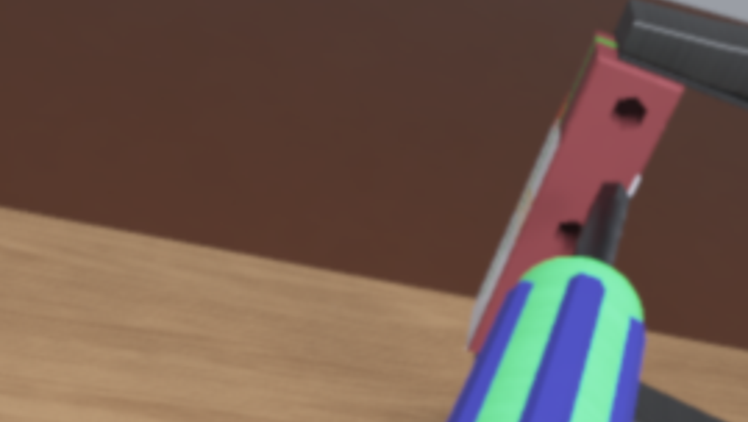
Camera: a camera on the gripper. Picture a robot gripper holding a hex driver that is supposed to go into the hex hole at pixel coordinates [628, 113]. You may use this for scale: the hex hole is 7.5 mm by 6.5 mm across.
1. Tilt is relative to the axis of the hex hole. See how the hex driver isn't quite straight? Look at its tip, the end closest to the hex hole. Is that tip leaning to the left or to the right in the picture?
Right
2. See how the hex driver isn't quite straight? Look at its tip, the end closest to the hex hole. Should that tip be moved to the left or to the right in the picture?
Left
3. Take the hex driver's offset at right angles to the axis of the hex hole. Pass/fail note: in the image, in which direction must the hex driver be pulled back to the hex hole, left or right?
Right
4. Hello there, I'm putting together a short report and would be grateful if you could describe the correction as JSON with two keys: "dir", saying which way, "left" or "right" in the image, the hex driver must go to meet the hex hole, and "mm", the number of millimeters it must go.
{"dir": "right", "mm": 4.9}
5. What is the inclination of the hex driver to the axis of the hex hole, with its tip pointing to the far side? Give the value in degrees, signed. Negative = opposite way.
4.9
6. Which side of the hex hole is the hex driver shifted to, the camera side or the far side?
The far side, 12.4 mm.
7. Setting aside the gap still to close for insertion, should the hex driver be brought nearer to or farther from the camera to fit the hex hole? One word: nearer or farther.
nearer
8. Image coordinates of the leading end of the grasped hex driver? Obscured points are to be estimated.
(612, 196)
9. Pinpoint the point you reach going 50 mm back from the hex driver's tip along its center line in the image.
(579, 302)
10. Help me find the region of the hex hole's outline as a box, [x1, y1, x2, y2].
[610, 96, 647, 130]
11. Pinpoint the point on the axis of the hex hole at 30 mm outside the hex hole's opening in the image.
(637, 169)
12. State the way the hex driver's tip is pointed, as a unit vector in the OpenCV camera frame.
[0.27, -0.45, 0.85]
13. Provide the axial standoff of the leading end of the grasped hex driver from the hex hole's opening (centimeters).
1.08 cm
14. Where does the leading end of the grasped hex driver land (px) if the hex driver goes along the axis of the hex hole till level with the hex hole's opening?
(610, 175)
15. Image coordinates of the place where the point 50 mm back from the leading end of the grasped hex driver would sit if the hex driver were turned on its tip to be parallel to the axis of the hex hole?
(624, 322)
